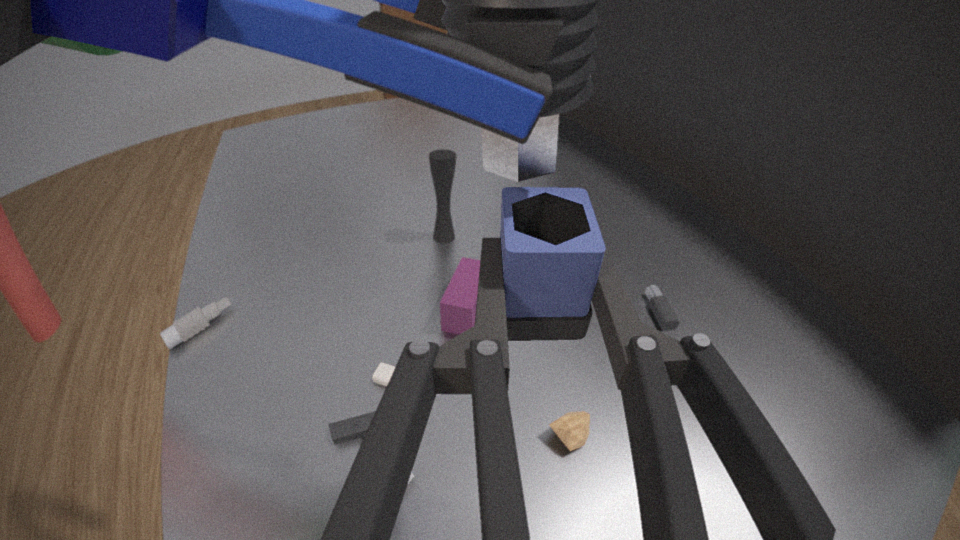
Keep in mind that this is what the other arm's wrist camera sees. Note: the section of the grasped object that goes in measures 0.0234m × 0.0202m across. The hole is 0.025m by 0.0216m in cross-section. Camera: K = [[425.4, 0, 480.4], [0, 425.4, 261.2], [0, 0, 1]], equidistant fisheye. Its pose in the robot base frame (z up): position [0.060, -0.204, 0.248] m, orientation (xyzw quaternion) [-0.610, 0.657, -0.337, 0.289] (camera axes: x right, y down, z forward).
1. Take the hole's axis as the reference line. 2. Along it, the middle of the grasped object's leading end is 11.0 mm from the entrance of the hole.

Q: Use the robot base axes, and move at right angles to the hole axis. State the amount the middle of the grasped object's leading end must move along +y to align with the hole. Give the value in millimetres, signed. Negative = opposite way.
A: -7
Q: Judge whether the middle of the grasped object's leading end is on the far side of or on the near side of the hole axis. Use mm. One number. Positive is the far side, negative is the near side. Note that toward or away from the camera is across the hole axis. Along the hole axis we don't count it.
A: 11
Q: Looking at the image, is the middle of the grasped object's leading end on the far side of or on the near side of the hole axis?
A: far side
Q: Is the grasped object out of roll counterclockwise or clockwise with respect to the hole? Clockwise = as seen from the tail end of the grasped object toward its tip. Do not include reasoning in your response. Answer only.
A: clockwise
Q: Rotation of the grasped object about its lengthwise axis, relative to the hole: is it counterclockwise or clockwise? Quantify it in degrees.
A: clockwise, 7 degrees
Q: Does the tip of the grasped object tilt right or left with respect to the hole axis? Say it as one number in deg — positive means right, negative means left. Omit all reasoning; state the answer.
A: 2
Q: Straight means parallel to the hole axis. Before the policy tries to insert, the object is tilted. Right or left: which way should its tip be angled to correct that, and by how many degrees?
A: Left, 2 degrees
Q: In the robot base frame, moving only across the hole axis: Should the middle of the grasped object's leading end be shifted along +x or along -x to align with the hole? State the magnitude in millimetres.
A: -x, 13 mm
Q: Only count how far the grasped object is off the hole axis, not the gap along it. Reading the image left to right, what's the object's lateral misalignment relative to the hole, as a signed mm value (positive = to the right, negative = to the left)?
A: -10 mm
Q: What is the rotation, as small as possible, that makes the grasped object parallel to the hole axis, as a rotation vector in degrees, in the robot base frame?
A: [2, 0, 0]
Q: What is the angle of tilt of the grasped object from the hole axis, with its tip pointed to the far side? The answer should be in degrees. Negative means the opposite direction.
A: 1
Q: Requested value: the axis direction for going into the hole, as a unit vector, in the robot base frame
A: [0.11, -0.04, -0.99]
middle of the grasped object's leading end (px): [520, 161]
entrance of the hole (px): [550, 216]
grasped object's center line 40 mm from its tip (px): [520, 26]
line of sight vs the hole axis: 53 degrees
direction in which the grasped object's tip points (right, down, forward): [0.04, 0.72, 0.70]
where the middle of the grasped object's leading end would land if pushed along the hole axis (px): [518, 192]
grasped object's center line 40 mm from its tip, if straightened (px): [527, 26]
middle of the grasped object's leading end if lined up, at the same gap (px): [554, 184]
